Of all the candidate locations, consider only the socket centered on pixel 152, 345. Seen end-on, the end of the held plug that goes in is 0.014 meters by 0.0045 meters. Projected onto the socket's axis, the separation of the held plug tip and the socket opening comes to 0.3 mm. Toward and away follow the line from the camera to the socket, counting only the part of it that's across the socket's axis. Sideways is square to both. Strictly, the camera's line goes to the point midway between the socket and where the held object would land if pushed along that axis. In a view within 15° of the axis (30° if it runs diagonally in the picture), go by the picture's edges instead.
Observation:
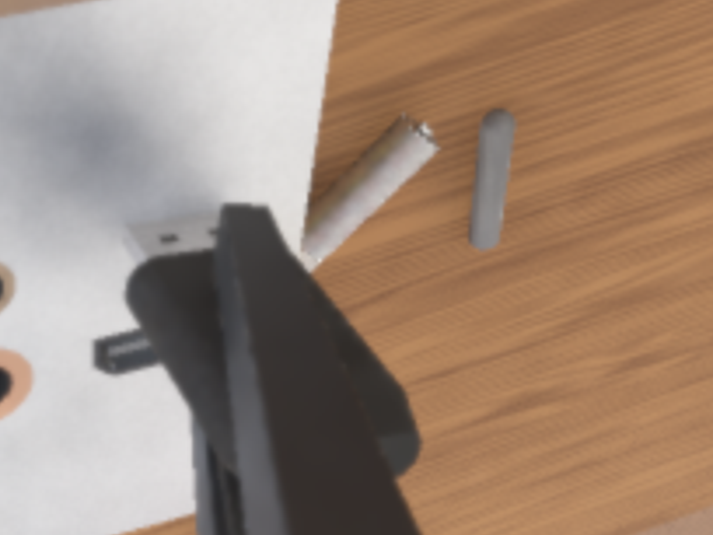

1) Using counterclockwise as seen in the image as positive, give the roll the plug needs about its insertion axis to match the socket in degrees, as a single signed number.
5
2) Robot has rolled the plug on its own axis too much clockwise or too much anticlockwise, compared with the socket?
clockwise
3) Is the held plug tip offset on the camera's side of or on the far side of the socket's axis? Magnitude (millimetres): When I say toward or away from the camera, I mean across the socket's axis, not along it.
14.5 mm to the camera's side
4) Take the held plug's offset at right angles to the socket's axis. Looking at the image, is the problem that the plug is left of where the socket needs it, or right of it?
It's right of it.
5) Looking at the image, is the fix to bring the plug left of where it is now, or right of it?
The fix is to bring it left.
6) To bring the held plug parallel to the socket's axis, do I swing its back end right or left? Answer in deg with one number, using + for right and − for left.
1
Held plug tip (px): (176, 231)
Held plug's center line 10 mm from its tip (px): (210, 279)
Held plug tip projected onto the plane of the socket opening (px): (175, 230)
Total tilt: 1 deg
